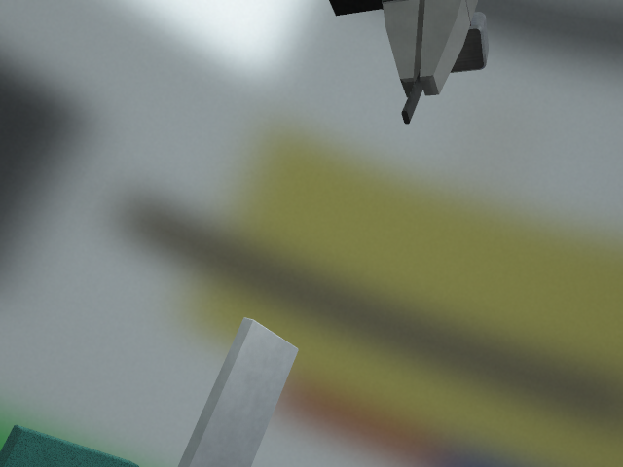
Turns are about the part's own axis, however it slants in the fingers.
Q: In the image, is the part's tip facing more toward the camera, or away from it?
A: Toward
